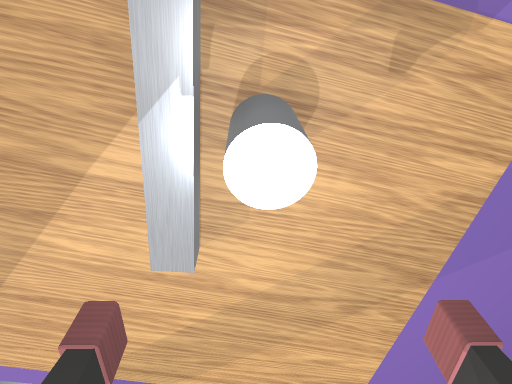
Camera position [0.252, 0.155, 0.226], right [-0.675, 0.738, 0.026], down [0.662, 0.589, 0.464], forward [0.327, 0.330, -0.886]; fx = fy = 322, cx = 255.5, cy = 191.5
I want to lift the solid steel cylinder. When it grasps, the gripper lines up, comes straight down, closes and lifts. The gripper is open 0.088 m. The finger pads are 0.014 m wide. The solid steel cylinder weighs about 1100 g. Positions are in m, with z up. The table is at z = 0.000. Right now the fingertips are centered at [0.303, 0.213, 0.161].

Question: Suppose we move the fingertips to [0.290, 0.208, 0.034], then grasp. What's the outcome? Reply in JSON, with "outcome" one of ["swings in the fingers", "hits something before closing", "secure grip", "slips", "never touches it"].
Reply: {"outcome": "secure grip"}

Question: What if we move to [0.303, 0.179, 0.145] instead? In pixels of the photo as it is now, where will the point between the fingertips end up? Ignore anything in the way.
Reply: [193, 225]
